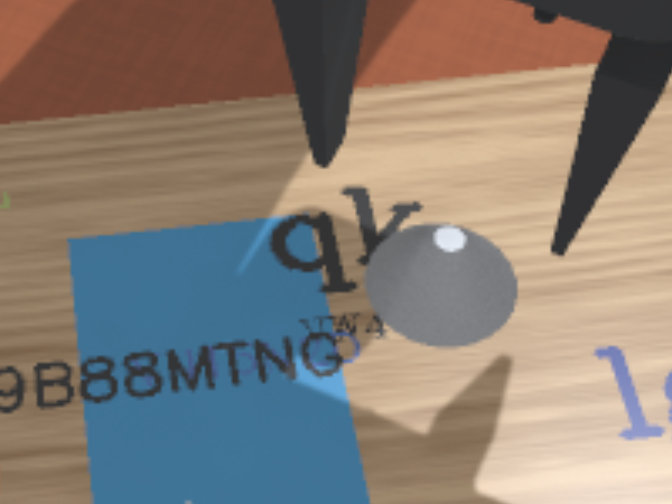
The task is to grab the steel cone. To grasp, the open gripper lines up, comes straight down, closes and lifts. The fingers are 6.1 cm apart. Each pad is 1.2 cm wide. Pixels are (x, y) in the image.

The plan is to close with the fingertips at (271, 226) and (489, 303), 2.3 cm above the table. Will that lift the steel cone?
No.
